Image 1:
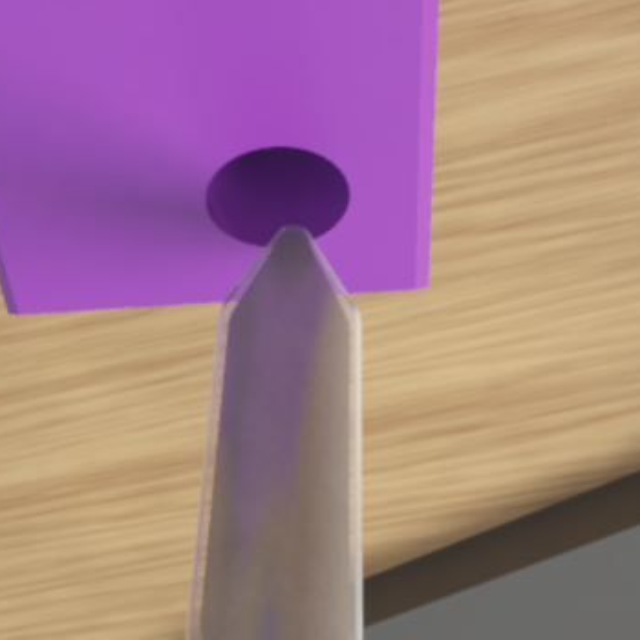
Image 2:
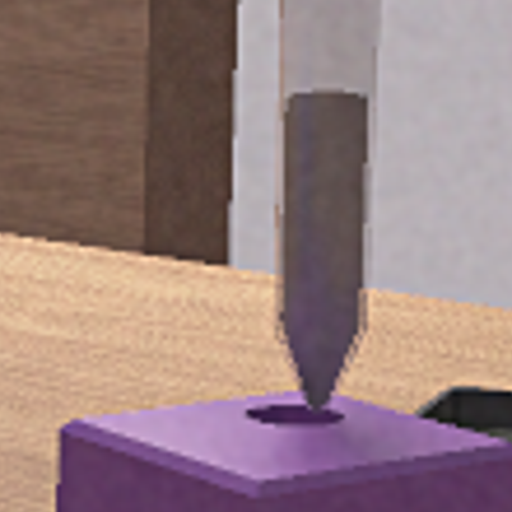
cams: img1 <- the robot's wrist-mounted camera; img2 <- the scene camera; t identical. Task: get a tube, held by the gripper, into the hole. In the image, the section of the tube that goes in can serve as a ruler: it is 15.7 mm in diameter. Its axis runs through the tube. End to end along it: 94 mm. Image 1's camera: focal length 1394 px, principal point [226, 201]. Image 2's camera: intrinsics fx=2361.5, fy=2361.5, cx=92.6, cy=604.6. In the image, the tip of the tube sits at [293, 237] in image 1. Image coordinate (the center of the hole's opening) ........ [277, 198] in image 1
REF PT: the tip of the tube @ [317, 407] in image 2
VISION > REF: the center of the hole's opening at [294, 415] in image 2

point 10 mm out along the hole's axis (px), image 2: [297, 356]
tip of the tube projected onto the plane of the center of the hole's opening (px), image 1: [293, 235]
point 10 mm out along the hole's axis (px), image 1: [281, 264]
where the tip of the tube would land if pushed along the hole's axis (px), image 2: [317, 409]
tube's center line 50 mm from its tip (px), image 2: [326, 112]
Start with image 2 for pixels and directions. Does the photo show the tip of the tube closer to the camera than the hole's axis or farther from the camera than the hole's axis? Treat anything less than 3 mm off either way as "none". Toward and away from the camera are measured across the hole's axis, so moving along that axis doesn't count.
farther
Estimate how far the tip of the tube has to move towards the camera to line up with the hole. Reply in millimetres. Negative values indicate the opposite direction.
5
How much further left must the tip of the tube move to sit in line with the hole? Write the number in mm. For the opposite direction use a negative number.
4
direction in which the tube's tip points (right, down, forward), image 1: [0.07, -0.66, 0.75]
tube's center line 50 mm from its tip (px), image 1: [274, 609]
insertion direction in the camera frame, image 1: [-0.02, -0.72, 0.70]
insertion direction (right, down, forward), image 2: [-0.02, 0.96, 0.29]
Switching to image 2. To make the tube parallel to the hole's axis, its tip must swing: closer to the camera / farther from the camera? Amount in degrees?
closer, 7°
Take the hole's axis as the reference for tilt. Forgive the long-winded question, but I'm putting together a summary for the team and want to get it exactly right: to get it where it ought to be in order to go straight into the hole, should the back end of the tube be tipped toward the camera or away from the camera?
Away
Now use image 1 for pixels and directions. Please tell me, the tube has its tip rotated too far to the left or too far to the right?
Too far to the right.
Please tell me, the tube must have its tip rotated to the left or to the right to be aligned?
To the left.
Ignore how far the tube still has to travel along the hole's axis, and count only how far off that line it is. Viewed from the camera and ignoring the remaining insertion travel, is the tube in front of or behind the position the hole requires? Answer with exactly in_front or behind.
behind
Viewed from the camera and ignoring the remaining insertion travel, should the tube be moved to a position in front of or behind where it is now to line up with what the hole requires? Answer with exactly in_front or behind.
in_front
